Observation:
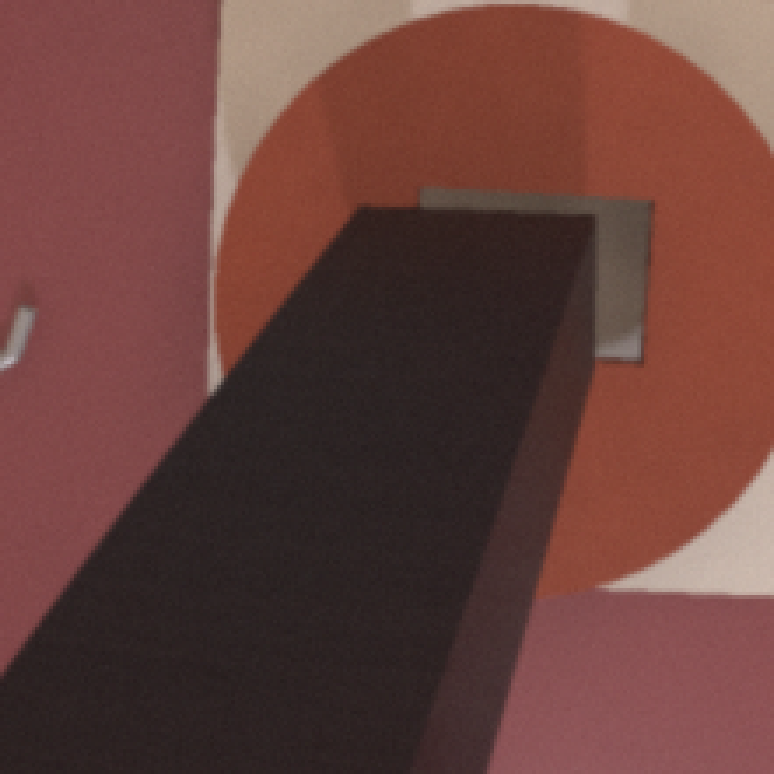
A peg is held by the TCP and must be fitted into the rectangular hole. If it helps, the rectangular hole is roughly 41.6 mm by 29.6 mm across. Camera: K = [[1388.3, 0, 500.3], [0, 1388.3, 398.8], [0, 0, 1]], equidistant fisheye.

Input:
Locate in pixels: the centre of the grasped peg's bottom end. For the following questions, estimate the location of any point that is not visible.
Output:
(479, 284)
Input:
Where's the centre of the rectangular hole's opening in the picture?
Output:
(532, 276)
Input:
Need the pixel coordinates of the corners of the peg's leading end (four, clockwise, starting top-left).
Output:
(368, 209), (590, 218), (589, 357), (377, 345)
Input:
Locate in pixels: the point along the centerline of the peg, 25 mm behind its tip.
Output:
(449, 346)
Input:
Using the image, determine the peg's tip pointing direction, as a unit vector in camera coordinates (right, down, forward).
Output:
[0.17, -0.45, 0.87]
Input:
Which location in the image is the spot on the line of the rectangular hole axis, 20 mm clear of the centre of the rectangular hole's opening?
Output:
(533, 288)
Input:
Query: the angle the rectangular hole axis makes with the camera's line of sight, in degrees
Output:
5.6°
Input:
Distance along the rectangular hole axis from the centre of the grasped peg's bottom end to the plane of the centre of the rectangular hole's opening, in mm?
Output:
Hard to tell from nearly end-on: roughly 9 to 35 mm. A side view would help.
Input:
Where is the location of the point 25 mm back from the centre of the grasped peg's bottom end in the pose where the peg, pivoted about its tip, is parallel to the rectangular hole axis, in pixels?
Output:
(475, 301)
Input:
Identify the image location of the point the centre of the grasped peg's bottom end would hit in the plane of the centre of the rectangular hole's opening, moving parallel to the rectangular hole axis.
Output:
(481, 276)
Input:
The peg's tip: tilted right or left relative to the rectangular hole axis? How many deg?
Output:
Right, 9.2°
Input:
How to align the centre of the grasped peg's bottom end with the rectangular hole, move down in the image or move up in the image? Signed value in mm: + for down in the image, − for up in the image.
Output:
0
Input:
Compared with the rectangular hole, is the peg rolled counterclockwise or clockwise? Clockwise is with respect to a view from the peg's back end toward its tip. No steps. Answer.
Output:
Counterclockwise
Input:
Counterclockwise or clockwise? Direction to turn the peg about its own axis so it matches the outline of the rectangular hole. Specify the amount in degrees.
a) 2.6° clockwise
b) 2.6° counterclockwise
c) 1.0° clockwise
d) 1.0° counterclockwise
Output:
a
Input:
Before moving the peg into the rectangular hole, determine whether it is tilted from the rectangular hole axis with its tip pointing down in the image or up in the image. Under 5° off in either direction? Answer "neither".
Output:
Up
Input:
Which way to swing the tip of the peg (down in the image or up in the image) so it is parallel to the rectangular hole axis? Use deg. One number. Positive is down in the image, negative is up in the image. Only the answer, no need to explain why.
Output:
+16.5
